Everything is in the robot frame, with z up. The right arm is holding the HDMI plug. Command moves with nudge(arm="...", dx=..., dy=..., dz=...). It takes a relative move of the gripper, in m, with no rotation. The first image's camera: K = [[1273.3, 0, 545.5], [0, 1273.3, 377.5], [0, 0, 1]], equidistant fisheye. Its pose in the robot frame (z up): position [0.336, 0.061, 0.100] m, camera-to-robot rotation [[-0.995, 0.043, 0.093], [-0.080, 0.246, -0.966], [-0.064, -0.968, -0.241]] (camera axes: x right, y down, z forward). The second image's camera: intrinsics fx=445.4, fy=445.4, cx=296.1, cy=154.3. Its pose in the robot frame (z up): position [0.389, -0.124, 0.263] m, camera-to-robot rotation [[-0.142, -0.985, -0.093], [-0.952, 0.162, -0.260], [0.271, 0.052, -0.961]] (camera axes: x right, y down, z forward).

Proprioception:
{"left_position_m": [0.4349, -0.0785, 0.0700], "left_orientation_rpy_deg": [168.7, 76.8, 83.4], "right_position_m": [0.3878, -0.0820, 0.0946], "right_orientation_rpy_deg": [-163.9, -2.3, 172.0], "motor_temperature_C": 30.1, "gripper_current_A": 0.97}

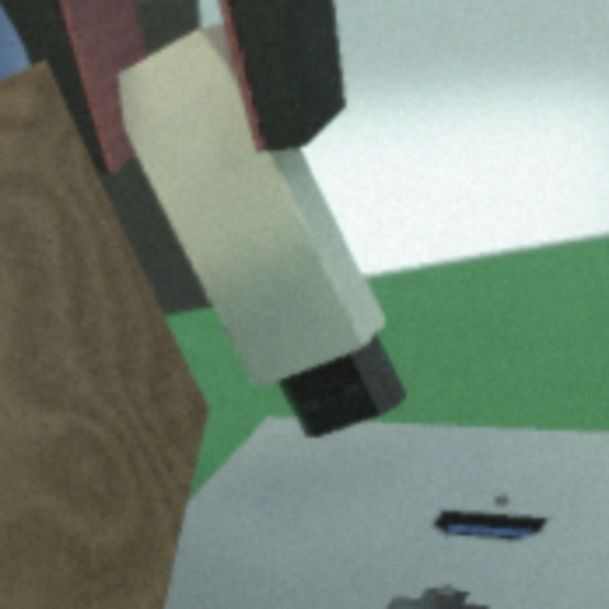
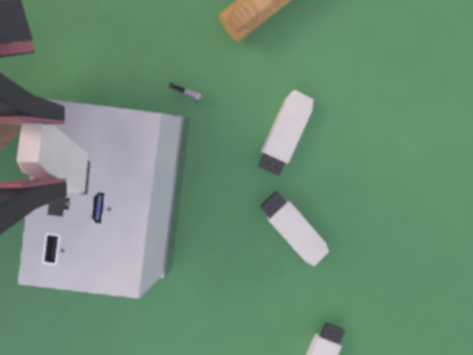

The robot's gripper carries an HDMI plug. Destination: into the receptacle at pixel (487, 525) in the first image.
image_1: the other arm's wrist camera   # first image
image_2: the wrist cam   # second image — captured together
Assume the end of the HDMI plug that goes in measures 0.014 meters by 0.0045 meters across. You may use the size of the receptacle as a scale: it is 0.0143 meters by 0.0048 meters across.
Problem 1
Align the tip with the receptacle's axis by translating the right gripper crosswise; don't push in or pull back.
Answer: nudge(arm="right", dx=-0.0142, dy=0.0029, dz=0.0003)
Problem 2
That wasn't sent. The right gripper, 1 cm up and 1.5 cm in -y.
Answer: nudge(arm="right", dx=0.0000, dy=-0.0150, dz=0.0100)
